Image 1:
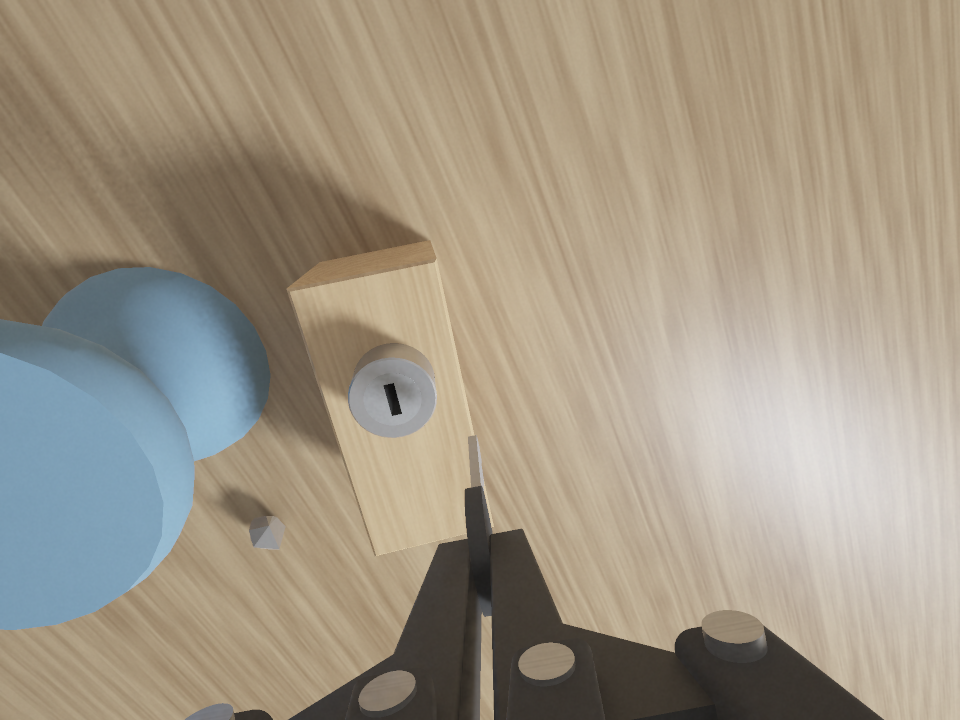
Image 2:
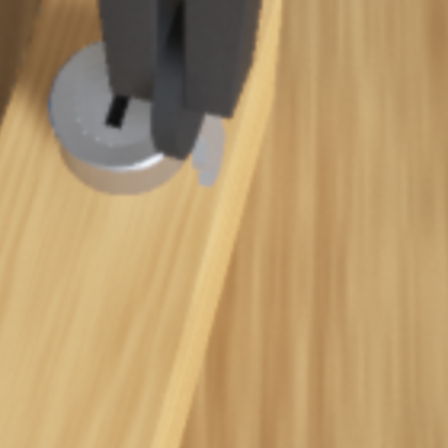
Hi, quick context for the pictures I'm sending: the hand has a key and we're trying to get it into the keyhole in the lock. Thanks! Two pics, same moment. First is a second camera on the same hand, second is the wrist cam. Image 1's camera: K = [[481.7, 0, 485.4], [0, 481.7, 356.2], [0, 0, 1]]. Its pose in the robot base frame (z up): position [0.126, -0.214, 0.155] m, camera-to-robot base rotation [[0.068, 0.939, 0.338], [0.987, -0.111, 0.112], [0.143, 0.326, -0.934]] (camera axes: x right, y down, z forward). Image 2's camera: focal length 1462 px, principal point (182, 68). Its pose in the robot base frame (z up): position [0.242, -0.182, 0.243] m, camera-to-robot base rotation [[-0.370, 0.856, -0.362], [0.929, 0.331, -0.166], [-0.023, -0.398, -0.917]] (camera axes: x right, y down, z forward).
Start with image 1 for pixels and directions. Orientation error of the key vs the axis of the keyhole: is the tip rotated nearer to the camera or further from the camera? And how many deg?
nearer, 2°
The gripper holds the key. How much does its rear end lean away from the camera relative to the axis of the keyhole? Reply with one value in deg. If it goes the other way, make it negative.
2
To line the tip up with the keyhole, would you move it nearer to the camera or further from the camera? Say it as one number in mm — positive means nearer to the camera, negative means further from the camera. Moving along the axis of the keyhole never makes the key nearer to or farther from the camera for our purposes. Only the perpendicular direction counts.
7.8
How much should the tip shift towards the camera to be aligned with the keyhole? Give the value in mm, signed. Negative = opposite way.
7.8
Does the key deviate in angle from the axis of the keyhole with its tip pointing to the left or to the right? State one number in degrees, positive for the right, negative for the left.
4
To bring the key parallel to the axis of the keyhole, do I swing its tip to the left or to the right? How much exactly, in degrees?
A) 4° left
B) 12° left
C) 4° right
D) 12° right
A
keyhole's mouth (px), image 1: (392, 399)
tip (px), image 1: (474, 443)
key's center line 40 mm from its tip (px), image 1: (486, 586)
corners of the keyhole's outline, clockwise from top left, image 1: (383, 385), (393, 382), (402, 413), (391, 416)
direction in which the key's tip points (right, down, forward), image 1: [-0.07, -0.37, 0.93]
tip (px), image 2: (213, 168)
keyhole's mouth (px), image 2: (120, 101)
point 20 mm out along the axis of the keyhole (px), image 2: (111, 44)
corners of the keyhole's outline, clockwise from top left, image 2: (120, 73), (136, 78), (120, 129), (103, 125)
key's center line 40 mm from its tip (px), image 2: (180, 47)
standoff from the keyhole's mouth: 10.9 mm
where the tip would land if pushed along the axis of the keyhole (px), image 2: (213, 194)
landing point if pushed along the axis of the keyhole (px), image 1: (469, 421)
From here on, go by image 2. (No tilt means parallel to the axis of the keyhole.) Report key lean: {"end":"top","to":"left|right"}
{"end":"top","to":"left"}
